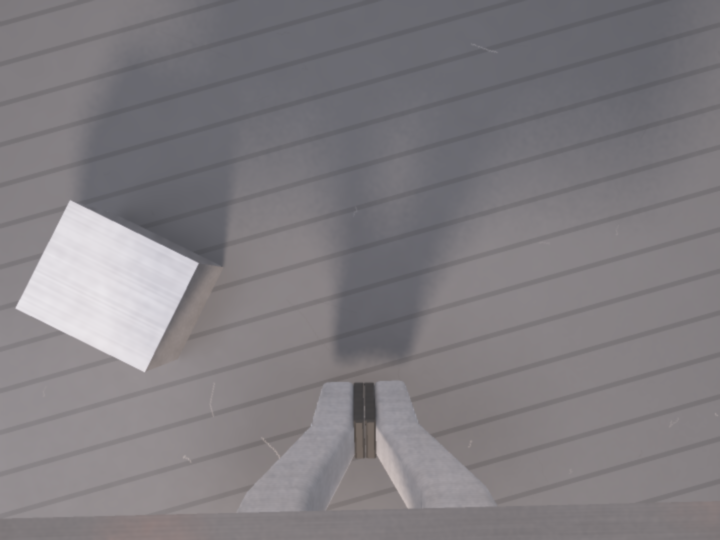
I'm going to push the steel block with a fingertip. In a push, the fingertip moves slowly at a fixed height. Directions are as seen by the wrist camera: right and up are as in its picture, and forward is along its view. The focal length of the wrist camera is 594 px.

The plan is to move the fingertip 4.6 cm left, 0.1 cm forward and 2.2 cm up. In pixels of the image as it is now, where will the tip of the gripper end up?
[179, 309]

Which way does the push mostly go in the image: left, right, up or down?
left

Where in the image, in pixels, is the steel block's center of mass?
[128, 286]

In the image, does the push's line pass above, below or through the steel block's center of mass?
Through it

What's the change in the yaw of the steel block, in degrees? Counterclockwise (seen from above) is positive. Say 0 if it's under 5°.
0
